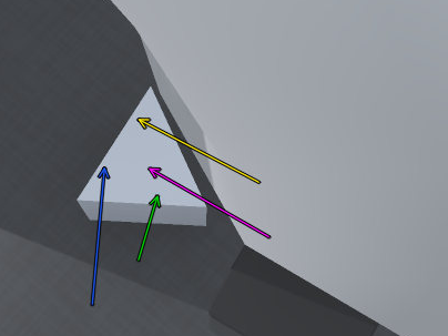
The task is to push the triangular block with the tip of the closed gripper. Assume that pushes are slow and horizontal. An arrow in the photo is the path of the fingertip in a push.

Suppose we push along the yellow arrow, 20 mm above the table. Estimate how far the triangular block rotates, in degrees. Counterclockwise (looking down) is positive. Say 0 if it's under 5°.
30
